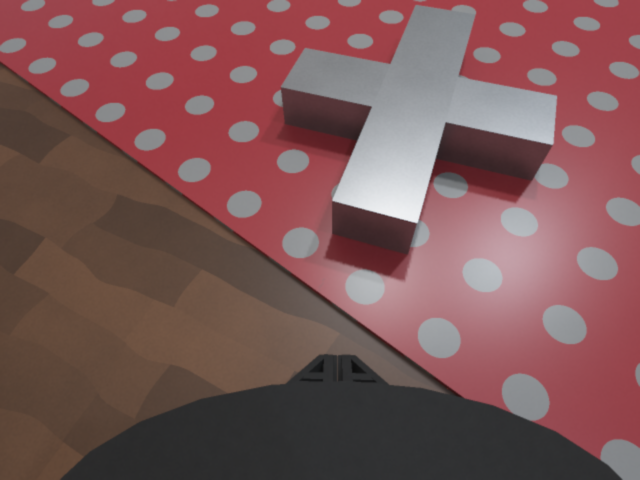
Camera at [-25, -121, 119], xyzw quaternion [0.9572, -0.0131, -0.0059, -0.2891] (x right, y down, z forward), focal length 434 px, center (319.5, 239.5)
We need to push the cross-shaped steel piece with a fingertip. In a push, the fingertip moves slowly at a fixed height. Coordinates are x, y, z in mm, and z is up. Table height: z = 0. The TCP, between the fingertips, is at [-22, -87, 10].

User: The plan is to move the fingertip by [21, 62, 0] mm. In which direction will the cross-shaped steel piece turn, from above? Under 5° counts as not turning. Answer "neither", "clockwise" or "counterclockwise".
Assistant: neither

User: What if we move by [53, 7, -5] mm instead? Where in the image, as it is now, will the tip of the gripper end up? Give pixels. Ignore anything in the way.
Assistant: [530, 342]
